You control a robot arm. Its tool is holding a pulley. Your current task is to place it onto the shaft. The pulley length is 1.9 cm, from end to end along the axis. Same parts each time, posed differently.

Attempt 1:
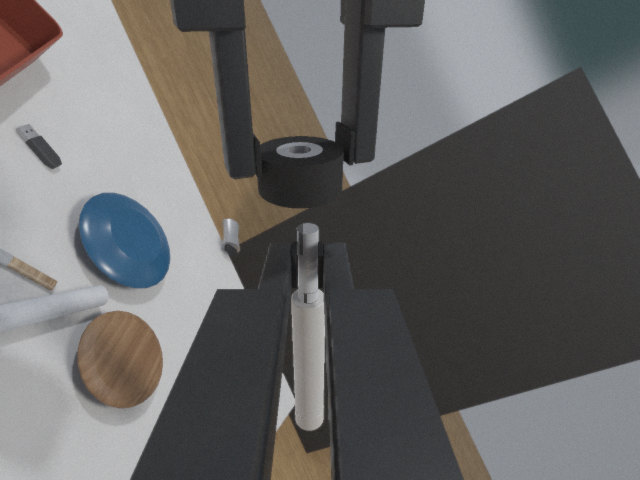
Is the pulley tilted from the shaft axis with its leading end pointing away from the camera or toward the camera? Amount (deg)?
0°

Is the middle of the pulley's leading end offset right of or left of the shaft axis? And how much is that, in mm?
2.9 mm left

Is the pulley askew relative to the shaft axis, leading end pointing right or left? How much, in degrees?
0°
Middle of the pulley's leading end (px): (300, 189)

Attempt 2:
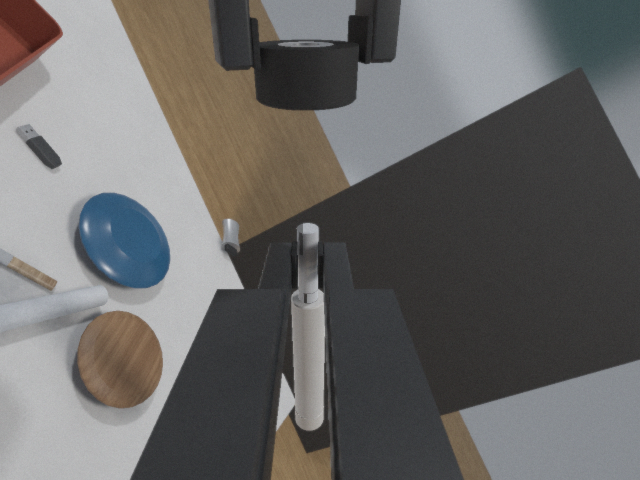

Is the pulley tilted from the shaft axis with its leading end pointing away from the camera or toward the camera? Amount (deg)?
0°

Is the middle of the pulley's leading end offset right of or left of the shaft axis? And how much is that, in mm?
0.0 mm

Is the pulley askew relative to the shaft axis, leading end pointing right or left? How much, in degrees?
0°
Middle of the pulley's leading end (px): (306, 99)

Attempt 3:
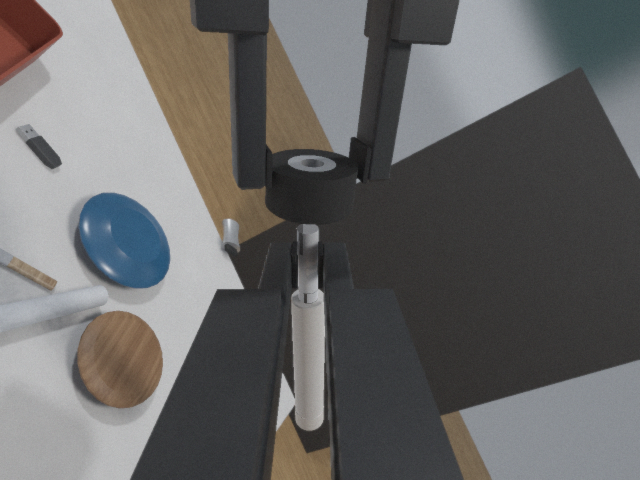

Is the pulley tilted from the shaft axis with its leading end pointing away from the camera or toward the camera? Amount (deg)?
2° toward

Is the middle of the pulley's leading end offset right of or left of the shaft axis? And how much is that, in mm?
0.8 mm right

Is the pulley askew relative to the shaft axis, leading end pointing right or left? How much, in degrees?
4° left
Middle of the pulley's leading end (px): (309, 204)

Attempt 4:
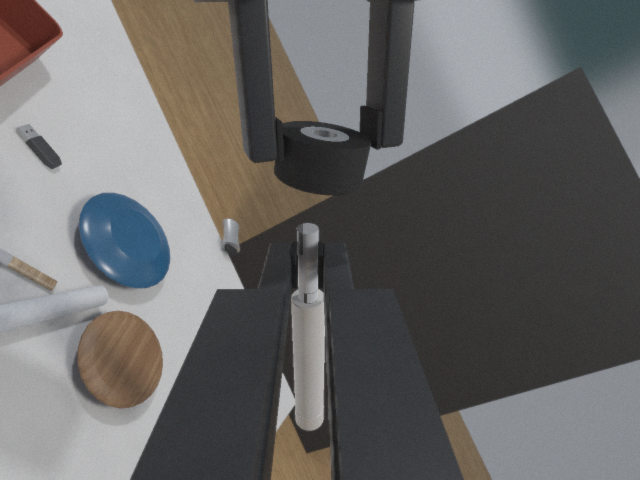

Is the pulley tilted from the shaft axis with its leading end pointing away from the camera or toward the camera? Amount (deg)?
2° toward

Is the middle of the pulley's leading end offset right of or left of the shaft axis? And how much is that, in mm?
4.5 mm right

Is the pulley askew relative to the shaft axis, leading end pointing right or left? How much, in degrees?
8° left
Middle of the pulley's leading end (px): (318, 177)

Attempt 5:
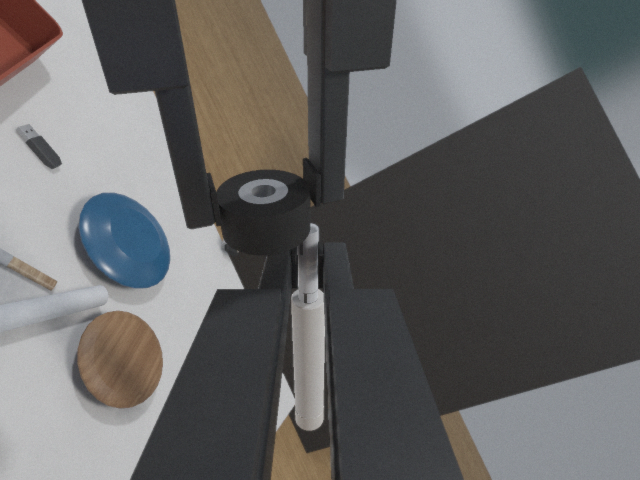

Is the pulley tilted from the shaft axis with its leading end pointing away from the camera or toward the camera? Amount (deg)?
5° away

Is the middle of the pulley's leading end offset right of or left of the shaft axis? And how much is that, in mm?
17.6 mm left

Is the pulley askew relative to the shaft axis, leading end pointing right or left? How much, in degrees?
1° right
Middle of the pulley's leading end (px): (266, 229)

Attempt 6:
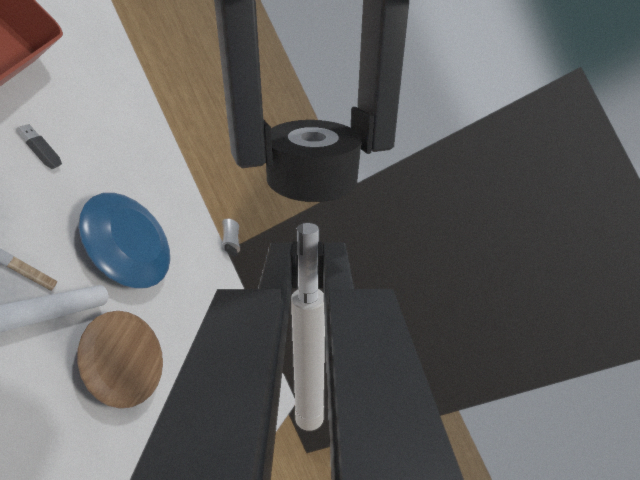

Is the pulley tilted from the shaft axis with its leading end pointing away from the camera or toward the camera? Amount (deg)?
5° away

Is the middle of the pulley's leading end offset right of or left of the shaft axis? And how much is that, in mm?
2.0 mm right

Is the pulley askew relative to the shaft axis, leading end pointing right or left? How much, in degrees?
1° left
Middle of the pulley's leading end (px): (312, 179)

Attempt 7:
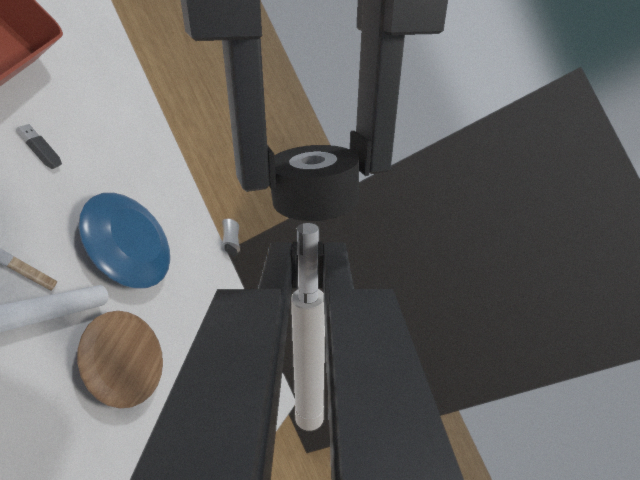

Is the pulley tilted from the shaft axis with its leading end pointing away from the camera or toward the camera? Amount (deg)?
0°

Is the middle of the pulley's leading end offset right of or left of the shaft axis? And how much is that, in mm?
3.7 mm right

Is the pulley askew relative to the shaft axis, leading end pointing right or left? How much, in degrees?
4° right
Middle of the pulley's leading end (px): (315, 200)

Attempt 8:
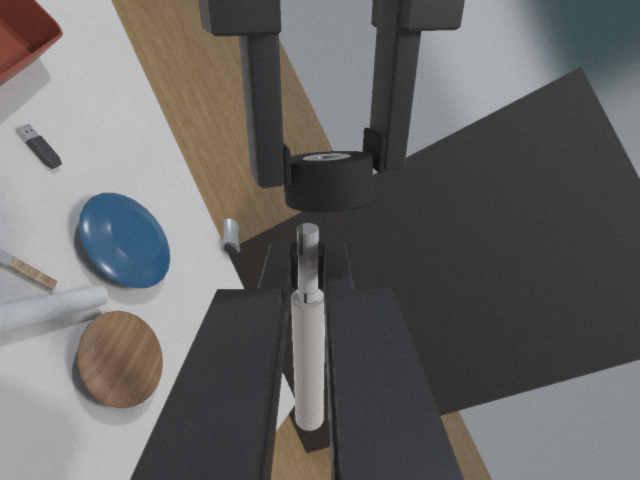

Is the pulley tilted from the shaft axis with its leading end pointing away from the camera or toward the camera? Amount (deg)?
12° toward

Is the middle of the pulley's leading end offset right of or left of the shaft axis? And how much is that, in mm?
9.2 mm right

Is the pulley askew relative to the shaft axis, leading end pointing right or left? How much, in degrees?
4° right
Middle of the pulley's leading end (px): (329, 201)
